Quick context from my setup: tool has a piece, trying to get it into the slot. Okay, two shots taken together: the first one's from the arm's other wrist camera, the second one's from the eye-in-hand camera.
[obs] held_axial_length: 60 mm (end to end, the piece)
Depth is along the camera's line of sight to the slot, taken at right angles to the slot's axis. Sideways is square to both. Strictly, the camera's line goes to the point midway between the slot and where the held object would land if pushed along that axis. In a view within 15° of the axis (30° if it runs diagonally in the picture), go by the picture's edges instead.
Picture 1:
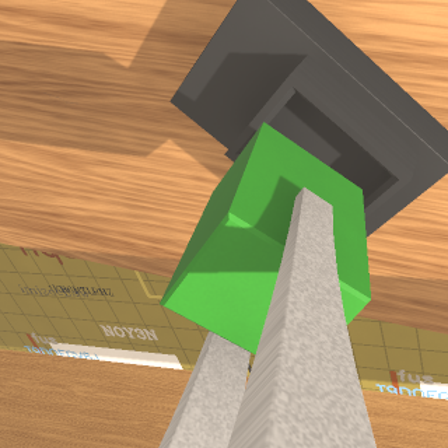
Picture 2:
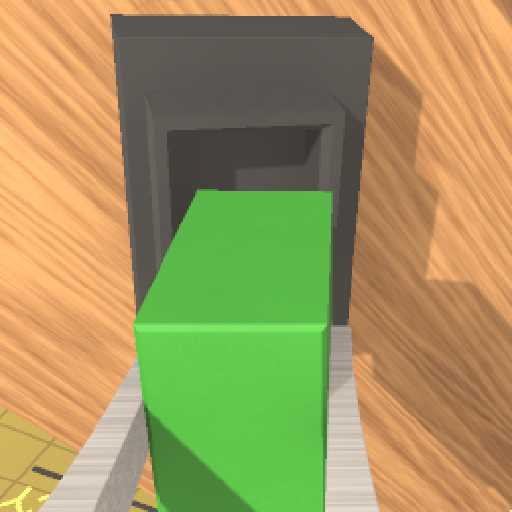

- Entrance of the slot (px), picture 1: [314, 167]
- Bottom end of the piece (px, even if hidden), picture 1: [288, 189]
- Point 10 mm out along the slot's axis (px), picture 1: [304, 182]
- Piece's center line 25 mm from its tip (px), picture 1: [280, 227]
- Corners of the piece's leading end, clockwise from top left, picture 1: [264, 124], [358, 188], [309, 246], [217, 189]
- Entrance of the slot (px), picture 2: [251, 217]
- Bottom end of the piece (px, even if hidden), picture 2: [268, 267]
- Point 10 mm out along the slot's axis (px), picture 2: [261, 237]
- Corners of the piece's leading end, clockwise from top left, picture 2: [202, 192], [327, 194], [328, 335], [214, 335]
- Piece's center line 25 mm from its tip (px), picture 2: [258, 321]
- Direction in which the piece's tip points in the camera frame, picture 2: [-0.05, -0.44, 0.90]
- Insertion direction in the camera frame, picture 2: [-0.34, -0.53, 0.77]
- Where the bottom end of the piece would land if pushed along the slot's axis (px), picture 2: [252, 229]
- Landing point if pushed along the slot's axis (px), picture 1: [306, 160]
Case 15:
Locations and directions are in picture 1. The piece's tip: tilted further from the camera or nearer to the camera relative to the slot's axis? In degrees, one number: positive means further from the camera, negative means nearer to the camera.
17
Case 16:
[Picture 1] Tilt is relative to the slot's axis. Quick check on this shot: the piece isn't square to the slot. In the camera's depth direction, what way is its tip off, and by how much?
Away from the camera, 17°
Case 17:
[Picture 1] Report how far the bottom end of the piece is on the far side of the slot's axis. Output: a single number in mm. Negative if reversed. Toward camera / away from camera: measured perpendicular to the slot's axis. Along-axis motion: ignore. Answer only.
-0.5
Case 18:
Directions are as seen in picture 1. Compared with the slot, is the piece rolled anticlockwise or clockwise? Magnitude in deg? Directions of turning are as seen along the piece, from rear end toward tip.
Anticlockwise, 3°
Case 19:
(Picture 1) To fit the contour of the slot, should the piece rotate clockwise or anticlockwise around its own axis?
Clockwise
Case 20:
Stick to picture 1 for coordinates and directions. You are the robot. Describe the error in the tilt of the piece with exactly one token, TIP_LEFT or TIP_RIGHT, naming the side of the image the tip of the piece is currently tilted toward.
TIP_LEFT
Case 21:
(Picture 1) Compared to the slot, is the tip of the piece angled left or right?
Left.
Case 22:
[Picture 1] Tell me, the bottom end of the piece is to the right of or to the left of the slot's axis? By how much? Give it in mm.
Left, 3.3 mm
